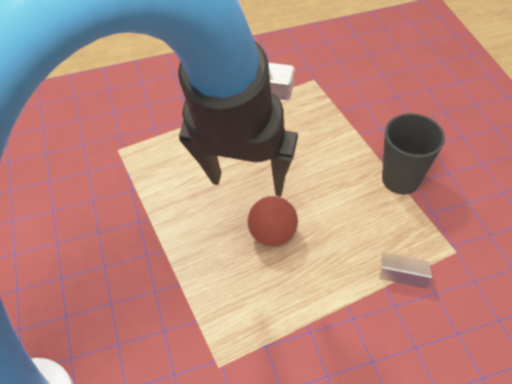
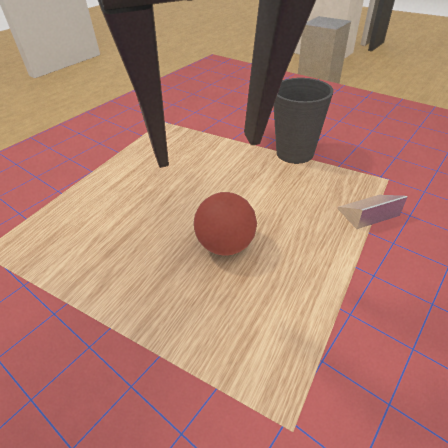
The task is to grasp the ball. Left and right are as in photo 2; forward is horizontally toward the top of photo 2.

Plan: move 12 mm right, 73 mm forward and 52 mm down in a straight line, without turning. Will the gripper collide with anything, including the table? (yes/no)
no
